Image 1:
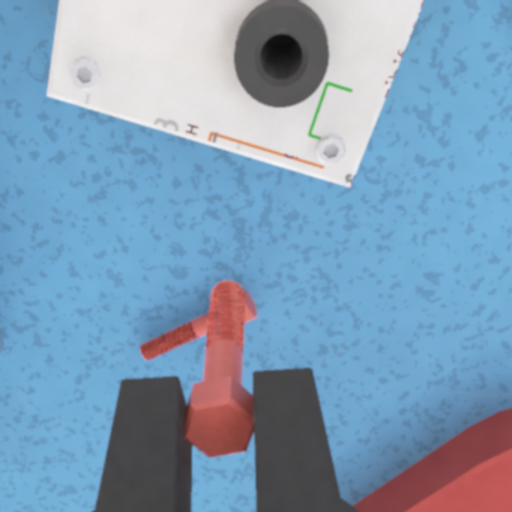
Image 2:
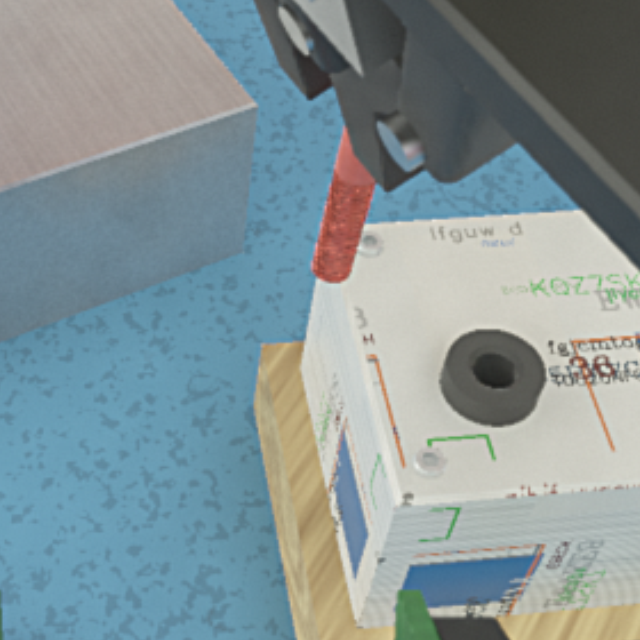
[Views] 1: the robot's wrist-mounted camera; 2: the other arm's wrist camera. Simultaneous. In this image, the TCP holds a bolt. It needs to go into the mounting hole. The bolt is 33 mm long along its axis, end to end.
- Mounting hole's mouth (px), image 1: [281, 58]
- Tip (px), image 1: [228, 295]
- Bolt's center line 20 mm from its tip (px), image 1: [223, 370]
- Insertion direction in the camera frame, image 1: [0.06, -0.66, 0.75]
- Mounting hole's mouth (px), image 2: [496, 367]
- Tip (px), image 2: [331, 269]
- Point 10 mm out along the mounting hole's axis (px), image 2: [513, 320]
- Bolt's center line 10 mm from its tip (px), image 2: [346, 211]
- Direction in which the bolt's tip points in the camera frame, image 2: [-0.07, 0.60, 0.80]
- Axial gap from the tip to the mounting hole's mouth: 23 mm
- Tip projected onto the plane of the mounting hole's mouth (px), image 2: [309, 385]
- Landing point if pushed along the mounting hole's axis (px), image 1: [235, 223]

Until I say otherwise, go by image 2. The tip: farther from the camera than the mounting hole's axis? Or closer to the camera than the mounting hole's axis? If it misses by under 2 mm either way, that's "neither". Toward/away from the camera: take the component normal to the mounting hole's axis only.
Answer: Closer

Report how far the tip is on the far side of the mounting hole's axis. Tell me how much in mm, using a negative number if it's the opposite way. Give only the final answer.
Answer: -12
